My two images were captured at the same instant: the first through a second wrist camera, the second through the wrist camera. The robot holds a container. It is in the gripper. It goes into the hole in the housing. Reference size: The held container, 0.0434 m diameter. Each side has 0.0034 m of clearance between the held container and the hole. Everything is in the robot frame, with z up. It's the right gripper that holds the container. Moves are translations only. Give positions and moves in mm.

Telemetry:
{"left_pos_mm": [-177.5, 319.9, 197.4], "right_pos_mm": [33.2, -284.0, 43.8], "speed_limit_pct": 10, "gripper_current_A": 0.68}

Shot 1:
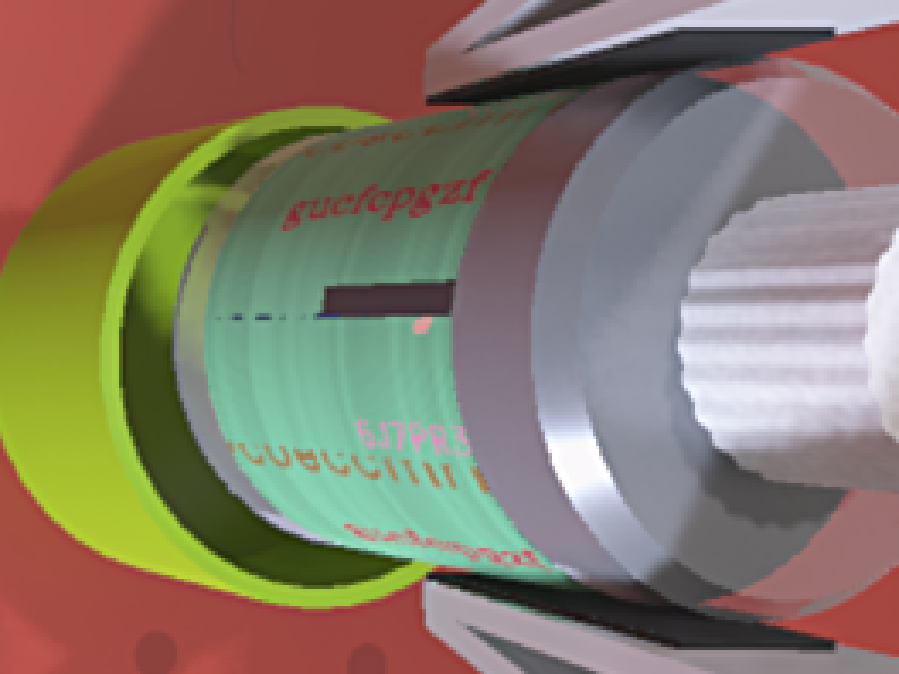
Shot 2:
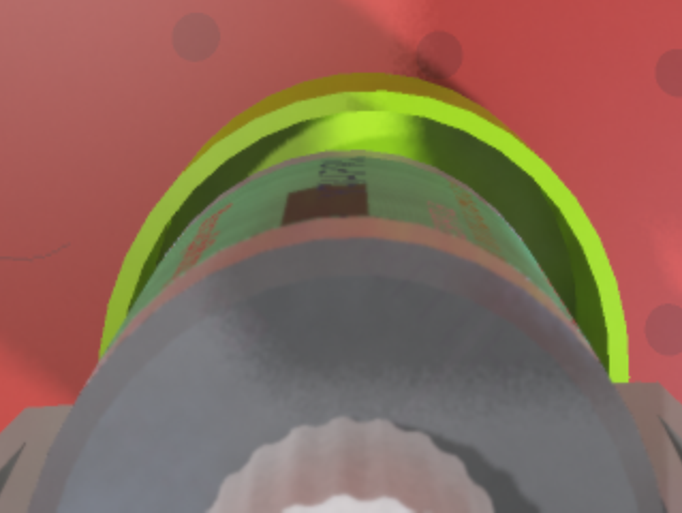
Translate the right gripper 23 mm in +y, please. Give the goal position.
[33.2, -261.0, 43.8]
